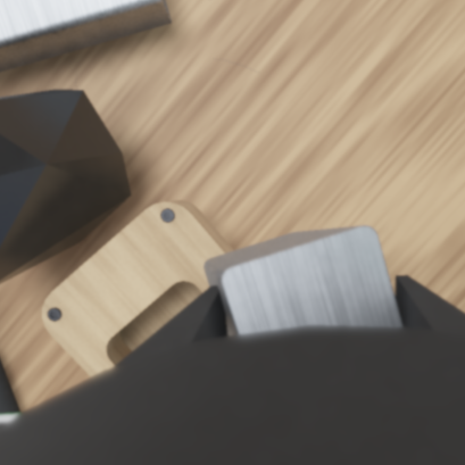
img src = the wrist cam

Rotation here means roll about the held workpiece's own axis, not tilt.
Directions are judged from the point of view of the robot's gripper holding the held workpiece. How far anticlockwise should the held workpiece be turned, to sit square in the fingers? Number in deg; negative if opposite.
-14

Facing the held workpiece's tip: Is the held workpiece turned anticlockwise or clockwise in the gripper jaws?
Clockwise

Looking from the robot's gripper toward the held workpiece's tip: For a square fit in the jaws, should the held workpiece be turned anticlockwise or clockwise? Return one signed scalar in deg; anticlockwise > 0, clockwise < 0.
-14

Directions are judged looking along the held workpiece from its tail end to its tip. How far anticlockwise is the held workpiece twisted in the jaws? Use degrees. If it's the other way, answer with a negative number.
+14
